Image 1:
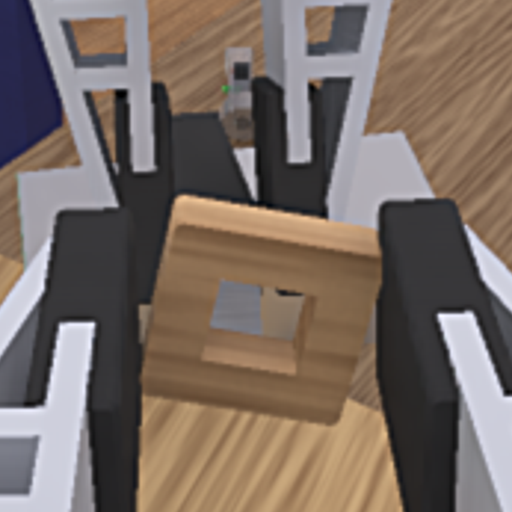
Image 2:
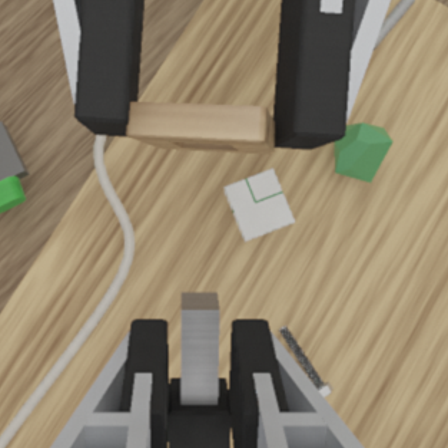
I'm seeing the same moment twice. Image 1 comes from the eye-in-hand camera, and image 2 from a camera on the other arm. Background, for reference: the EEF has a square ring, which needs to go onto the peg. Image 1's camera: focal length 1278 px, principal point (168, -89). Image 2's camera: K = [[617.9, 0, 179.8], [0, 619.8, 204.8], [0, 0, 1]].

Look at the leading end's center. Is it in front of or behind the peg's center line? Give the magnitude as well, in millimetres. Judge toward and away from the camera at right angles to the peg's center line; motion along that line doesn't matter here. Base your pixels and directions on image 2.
12.3 mm in front
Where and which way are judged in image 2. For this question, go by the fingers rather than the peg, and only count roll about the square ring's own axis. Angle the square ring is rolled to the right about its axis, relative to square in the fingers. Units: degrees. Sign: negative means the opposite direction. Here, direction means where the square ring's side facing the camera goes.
-13.2
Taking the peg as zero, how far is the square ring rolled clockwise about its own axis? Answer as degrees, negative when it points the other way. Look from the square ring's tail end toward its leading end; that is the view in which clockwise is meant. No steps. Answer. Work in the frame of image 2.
13.2
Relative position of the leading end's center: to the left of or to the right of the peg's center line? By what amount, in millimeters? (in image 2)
0.5 mm right
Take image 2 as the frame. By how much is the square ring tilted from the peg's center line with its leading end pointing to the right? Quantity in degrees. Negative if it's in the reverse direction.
-3.3
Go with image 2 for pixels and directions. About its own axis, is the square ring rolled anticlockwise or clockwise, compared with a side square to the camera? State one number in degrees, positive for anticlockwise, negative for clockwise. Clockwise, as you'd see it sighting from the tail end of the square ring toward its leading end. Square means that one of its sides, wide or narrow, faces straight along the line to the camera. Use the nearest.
-10.7
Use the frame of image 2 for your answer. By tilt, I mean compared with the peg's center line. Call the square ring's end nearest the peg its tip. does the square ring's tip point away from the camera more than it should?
no
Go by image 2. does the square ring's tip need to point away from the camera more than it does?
yes
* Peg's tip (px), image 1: (231, 309)
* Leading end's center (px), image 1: (256, 295)
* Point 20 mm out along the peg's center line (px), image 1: (249, 378)
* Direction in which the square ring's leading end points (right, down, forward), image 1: [0.01, -0.35, 0.94]
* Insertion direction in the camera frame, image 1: [-0.04, -0.04, 1.00]
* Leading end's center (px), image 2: (204, 146)
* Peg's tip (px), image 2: (199, 301)
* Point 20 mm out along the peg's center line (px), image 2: (201, 194)
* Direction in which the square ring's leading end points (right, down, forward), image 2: [-0.07, 1.00, 0.01]
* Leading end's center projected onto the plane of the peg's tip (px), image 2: (202, 337)
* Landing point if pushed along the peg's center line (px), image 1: (226, 203)
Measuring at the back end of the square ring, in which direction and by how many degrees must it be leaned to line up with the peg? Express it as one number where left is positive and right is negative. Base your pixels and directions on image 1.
-8.1°
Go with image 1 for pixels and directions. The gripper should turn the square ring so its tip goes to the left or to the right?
So the tip goes to the left.
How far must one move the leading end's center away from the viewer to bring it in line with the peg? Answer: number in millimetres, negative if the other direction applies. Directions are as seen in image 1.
12.0
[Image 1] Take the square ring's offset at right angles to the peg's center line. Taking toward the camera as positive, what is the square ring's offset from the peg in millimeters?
12.0 mm
